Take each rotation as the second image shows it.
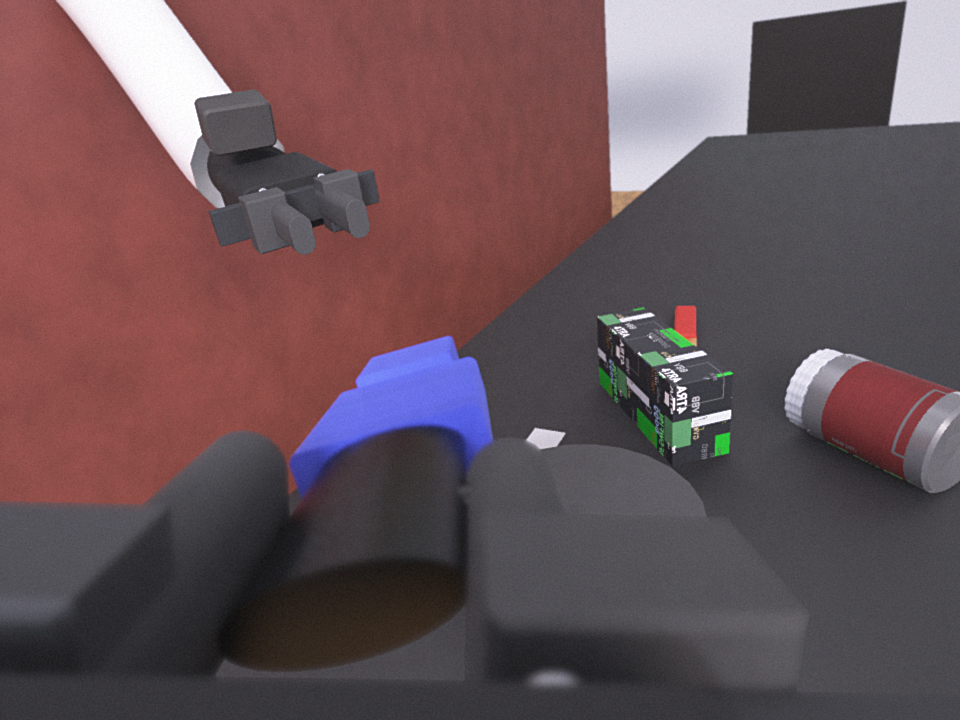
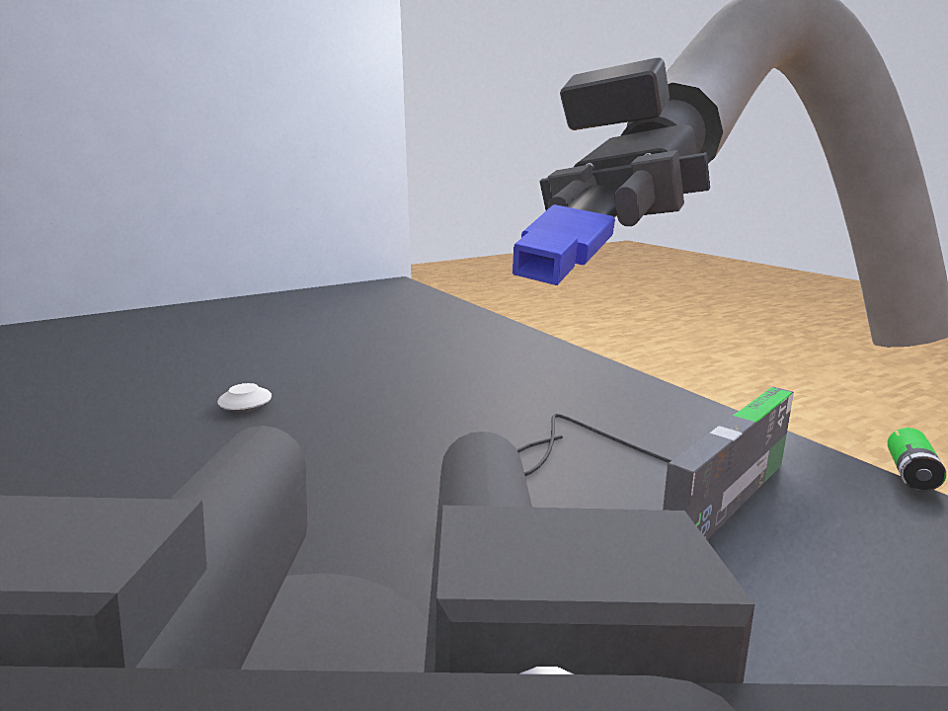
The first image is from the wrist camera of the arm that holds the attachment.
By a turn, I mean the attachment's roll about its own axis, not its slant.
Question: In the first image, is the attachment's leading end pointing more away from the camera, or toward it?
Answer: Away

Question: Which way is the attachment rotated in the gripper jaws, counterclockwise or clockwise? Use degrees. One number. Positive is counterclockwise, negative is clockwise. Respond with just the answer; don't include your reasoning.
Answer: -17.9

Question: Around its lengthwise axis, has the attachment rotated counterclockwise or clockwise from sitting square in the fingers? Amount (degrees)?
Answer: Clockwise, 17.9°
